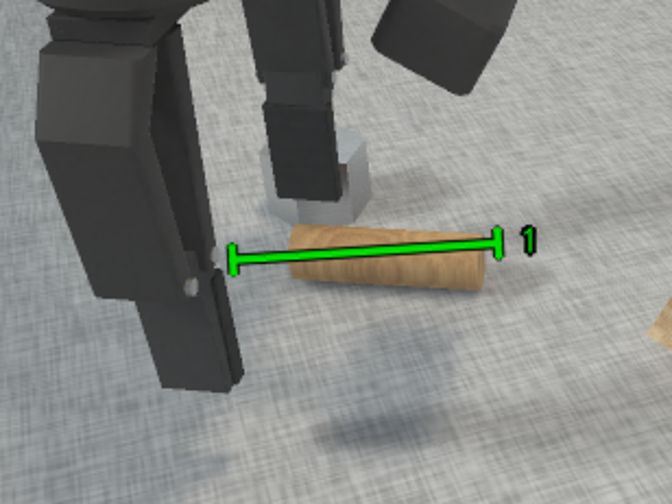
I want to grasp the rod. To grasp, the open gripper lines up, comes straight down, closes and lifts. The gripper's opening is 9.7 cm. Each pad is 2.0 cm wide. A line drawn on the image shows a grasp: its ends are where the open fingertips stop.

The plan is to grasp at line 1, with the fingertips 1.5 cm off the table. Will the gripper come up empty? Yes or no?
No
